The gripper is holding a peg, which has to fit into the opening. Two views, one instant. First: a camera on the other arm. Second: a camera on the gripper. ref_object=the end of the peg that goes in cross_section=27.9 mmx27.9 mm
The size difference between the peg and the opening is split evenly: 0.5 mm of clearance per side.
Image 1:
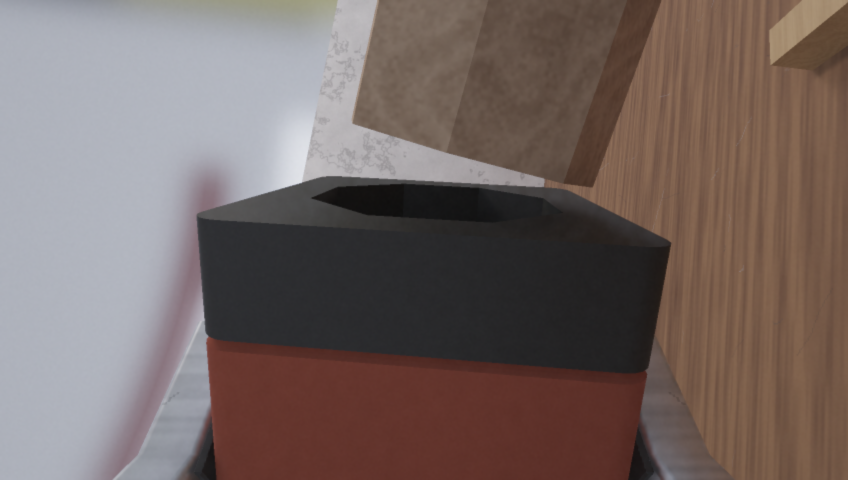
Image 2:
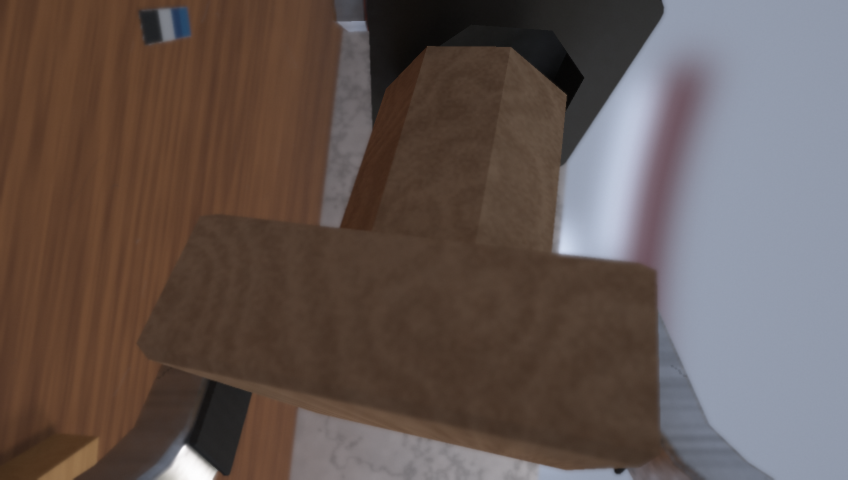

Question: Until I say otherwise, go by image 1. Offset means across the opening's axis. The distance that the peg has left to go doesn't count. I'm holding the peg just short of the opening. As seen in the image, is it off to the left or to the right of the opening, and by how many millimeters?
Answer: To the right, 3.4 mm
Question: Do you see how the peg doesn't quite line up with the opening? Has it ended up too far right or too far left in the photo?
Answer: It's ended up too far right.
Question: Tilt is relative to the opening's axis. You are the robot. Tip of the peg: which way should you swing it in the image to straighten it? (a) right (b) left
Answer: a
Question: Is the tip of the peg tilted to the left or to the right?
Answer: The tip is tilted to the left.
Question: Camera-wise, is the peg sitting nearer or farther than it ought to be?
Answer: nearer
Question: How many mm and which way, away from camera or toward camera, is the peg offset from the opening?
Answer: 1.6 mm toward the camera.
